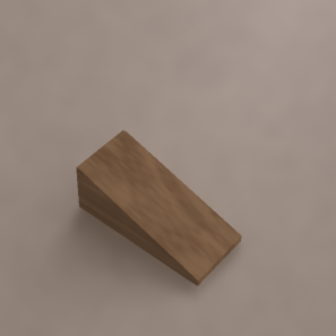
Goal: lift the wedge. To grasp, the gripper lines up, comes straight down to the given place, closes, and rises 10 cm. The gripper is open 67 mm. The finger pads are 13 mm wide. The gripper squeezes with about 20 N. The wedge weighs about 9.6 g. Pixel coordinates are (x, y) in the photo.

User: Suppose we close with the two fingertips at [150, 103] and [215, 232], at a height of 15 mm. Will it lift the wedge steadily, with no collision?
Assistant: No.
